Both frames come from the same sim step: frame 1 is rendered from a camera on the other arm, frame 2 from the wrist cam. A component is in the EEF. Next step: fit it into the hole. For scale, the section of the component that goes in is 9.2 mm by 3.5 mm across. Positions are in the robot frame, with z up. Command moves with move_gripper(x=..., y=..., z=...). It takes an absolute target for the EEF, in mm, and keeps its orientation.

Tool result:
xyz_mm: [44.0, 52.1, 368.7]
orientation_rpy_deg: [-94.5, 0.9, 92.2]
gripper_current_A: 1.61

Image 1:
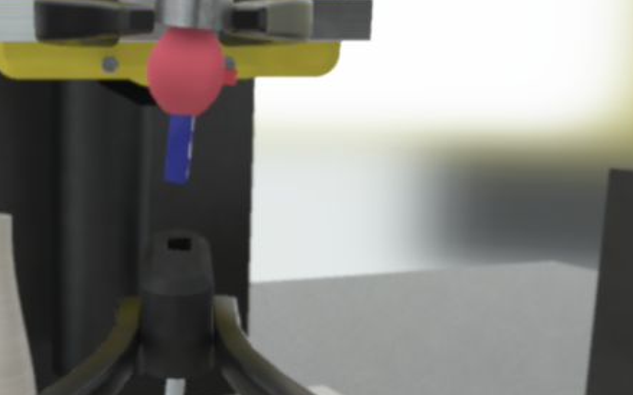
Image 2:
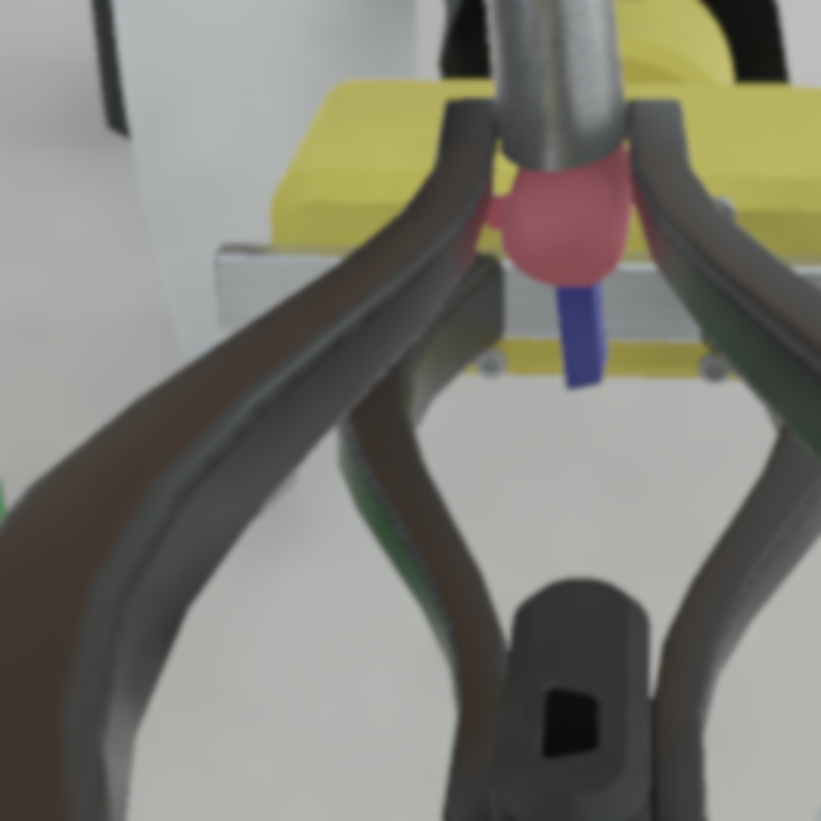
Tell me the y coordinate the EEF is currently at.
52.1
